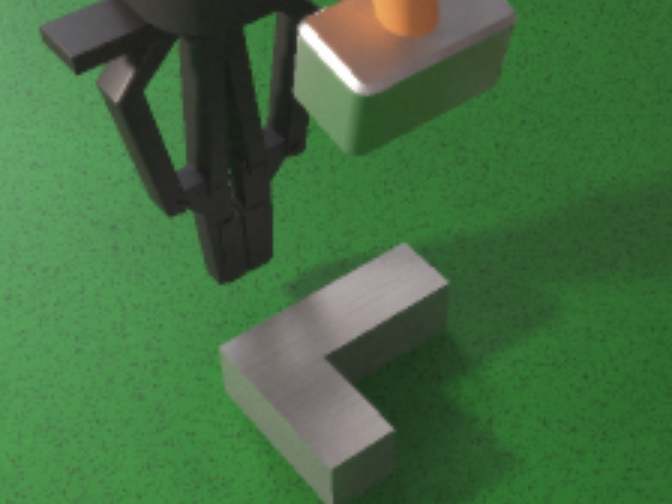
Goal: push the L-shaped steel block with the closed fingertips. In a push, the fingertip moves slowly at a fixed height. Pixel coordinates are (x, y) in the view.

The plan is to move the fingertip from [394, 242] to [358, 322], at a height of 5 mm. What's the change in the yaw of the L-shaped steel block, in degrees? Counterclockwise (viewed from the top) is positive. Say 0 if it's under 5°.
-12
